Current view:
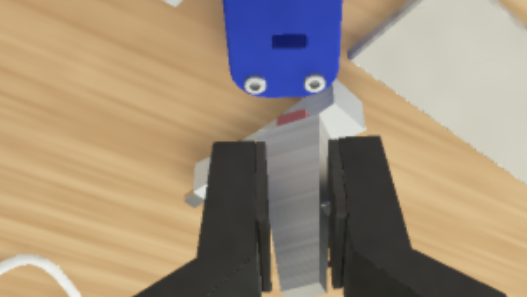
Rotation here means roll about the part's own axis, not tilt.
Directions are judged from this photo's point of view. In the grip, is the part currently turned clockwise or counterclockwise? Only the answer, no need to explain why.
Counterclockwise
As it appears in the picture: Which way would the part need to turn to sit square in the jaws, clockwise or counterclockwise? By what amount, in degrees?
Clockwise, 20°
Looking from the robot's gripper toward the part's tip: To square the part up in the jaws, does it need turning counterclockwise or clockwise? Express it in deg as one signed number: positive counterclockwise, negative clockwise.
-20
